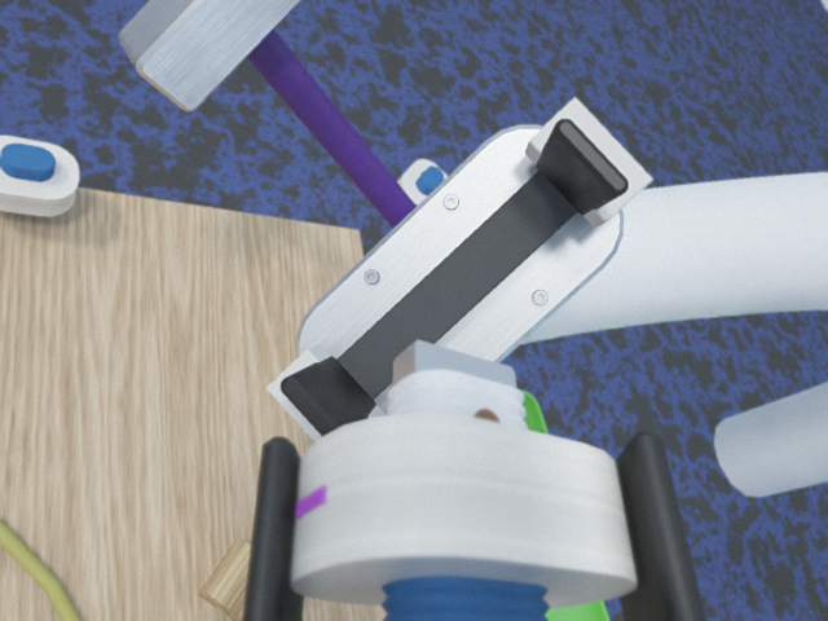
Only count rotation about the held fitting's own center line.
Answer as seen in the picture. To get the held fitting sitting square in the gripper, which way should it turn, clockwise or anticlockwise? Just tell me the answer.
anticlockwise
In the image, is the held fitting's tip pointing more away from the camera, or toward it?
away
